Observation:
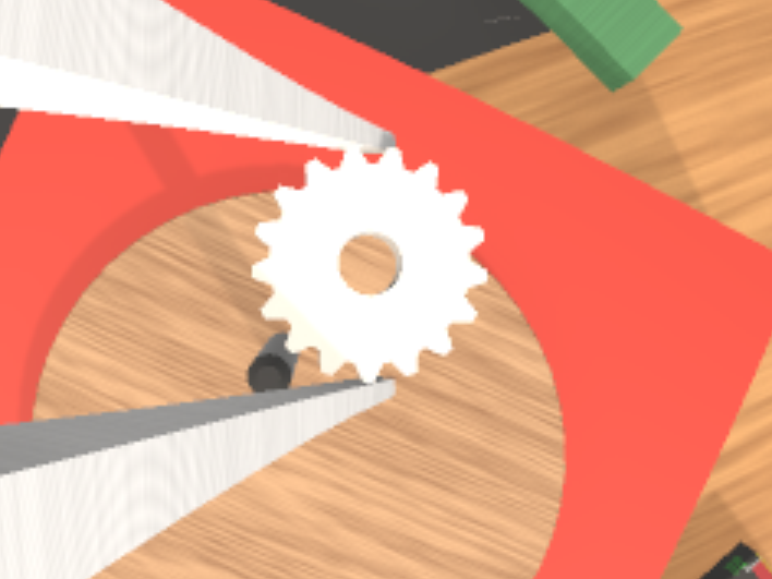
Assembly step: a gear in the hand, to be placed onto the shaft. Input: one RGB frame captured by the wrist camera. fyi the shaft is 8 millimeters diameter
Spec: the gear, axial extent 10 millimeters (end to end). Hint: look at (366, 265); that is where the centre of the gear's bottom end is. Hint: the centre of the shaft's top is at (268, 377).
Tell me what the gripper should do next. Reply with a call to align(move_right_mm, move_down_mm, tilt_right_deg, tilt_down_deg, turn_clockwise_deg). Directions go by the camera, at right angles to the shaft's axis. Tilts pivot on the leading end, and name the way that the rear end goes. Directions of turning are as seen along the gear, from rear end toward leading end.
align(-16.9, 19.5, -1, 2, 0)
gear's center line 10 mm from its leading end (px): (370, 263)
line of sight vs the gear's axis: 4°
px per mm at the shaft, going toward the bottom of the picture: 5.7
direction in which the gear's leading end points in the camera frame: [-0.14, 0.02, 0.99]
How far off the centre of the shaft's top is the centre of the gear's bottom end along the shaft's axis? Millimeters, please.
Hard to tell from nearly end-on: about 0 to 16 mm. A side view would settle it.
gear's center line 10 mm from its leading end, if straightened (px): (369, 265)
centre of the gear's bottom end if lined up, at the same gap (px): (265, 383)
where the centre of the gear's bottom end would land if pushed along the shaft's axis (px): (364, 265)
